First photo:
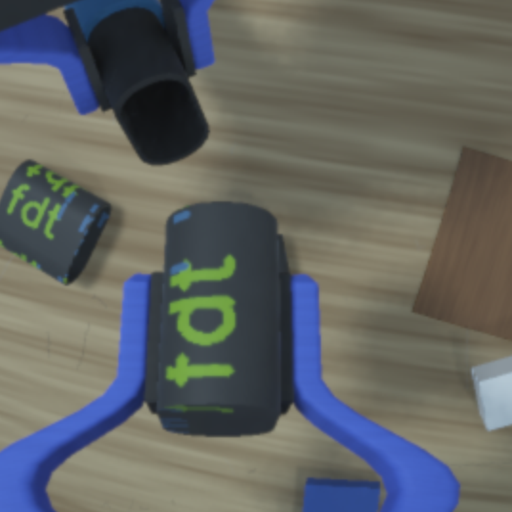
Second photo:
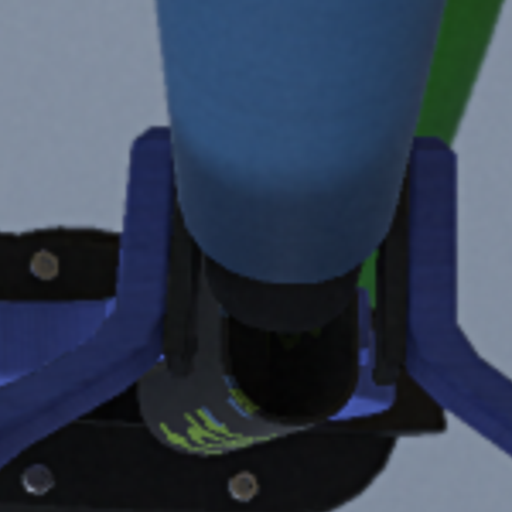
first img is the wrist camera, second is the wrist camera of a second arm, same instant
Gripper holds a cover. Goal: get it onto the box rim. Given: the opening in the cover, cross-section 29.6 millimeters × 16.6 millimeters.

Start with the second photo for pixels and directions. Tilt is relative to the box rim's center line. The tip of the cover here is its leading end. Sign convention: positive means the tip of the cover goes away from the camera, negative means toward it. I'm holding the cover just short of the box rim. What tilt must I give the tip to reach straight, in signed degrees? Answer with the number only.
3
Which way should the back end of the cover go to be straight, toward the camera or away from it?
Toward the camera, by 3°.
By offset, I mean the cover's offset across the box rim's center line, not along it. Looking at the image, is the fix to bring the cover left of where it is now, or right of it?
The fix is to bring it left.
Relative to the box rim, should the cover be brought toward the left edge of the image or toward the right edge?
It should be brought toward the left edge.
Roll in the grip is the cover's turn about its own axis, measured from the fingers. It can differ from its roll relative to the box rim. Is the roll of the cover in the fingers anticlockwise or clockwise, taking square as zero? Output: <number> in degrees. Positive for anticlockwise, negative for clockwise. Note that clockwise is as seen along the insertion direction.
0
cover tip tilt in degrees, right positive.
23
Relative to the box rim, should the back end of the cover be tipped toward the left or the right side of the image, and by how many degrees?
Toward the right side, 23 degrees
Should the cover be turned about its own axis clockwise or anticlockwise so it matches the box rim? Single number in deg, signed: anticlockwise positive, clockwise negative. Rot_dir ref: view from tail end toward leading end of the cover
12
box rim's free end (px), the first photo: x=164, y=122
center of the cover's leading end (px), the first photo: x=221, y=240
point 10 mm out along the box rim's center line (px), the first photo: x=181, y=161
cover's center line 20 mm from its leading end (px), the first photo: x=220, y=351
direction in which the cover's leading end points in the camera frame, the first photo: [0.05, -0.82, 0.56]
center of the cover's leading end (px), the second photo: x=291, y=301
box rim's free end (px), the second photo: x=294, y=201
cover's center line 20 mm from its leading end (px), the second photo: x=231, y=332
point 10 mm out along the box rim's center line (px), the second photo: x=291, y=235
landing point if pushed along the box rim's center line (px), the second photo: x=299, y=212
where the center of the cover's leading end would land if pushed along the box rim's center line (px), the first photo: x=166, y=118
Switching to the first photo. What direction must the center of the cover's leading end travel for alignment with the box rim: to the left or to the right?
left
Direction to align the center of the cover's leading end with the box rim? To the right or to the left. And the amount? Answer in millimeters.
1 mm left
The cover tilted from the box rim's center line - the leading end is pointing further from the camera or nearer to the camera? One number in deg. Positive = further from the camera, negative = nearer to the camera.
-2
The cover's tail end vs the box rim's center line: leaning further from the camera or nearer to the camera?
further
